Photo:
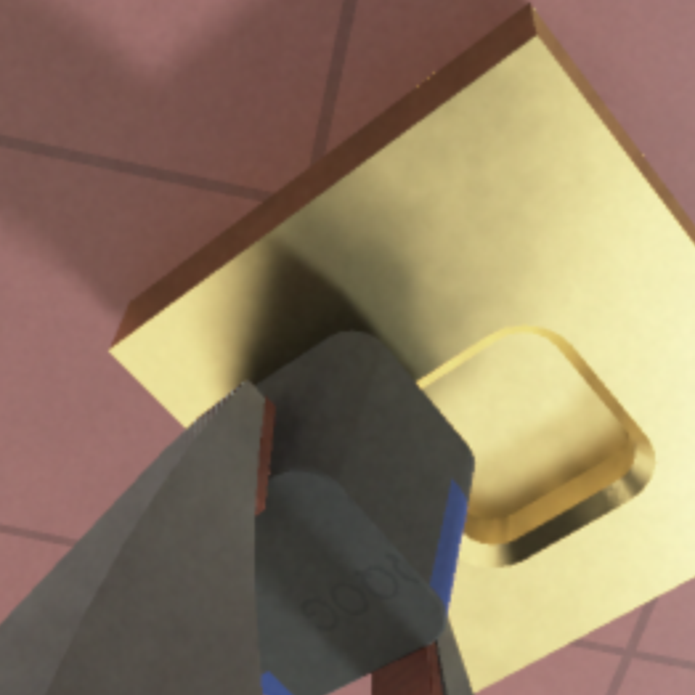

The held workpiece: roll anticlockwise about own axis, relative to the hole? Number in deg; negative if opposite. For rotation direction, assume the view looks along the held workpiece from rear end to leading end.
0
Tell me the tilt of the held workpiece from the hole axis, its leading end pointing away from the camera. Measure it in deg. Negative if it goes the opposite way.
+1
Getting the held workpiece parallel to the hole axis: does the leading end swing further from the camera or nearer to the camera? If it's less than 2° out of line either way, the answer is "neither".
neither
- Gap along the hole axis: 3.4 mm
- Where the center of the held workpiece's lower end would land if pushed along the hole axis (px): (348, 426)
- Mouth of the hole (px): (507, 453)
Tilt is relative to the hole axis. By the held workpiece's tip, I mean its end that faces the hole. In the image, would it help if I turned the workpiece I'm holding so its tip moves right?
No
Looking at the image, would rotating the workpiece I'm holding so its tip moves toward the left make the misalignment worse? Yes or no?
No
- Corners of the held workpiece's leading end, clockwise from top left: (205, 416), (361, 315), (491, 470), (333, 557)
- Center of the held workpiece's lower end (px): (346, 442)
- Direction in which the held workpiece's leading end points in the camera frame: [0.19, -0.47, 0.86]
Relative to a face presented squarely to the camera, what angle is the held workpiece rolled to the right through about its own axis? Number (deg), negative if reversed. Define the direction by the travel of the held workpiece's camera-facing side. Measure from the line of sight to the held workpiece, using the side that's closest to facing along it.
+35
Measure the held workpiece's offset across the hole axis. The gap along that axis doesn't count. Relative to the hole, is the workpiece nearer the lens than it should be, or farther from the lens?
Nearer
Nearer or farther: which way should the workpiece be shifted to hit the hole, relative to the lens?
Farther
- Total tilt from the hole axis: 8°
